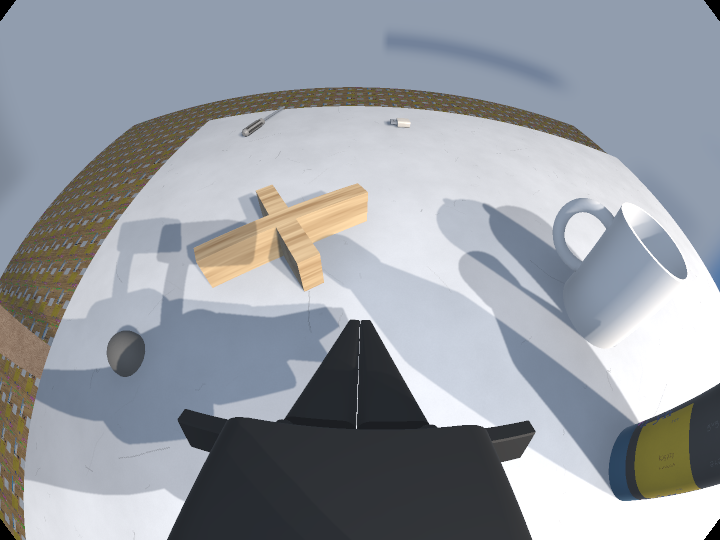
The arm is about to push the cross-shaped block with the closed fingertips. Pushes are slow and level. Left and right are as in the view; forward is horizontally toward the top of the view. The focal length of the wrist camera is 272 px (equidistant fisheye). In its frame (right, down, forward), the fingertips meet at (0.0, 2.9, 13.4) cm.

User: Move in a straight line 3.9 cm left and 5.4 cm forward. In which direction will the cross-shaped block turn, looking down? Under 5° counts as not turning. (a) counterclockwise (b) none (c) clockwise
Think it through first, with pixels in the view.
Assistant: The push goes from (359, 328) to (297, 248).
In the view, it goes mostly up.
The center of mass is at (285, 231). Projected to the push's height, it's at (284, 227).
The push's line passes through the center of mass.
Pushing up, through the center of mass, slides it with almost no turn.
Answer: b

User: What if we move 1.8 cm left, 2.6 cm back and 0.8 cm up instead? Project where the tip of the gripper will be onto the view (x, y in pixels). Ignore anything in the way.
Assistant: (318, 372)

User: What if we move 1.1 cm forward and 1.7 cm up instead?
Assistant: (360, 290)

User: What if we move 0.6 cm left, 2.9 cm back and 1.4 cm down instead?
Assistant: (346, 392)

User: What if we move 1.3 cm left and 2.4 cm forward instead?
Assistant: (336, 289)
